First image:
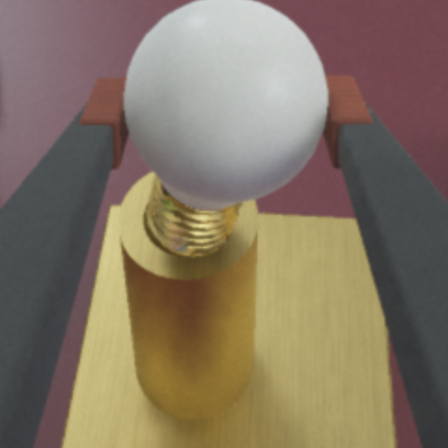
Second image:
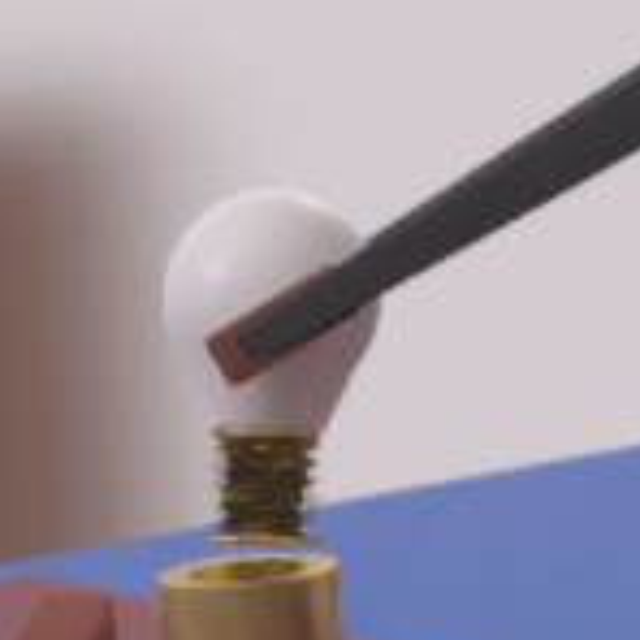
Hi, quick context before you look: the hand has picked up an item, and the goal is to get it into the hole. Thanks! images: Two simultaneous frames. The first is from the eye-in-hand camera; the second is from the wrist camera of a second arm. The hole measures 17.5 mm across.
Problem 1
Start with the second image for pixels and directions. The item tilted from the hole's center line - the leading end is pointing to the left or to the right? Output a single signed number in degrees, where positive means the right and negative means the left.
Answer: -7

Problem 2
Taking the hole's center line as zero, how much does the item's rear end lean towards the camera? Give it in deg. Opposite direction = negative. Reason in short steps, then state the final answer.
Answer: If it were straight, the item would be seen about 80° from end-on
It's seen about 91° from end-on
Its rear end leans 91 - 80 = 11° further from the camera, so its leading end points nearer to the camera
=> -11

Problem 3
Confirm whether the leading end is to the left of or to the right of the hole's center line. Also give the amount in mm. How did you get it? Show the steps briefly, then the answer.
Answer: Leading end at (262, 545), hole at (247, 570)
Gap along the axis ≈ 3.5 mm
Pushed straight in, it lands at (264, 568)
Its miss has a component of 17.1 px to the right
Scale that way ≈ 6.77 px/mm
Offset = 17.1 / 6.77 = 2.5 mm
=> right, 2.5 mm
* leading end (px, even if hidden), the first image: (190, 217)
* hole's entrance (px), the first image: (188, 217)
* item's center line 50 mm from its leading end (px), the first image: (241, 46)
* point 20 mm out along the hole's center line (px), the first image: (185, 148)
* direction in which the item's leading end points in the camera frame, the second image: [-0.03, 0.99, -0.13]
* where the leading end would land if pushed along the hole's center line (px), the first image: (190, 228)
